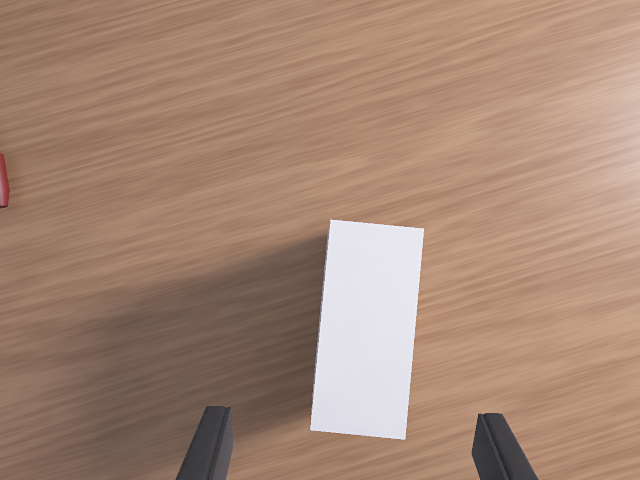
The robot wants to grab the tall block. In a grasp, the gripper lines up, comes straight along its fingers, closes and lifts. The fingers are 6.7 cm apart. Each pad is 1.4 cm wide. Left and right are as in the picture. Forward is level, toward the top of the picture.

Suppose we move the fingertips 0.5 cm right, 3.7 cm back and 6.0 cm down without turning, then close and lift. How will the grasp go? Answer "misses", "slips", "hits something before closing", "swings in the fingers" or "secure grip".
misses

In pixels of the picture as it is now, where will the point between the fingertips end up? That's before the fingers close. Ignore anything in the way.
[357, 474]

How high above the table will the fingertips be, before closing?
2.5 cm
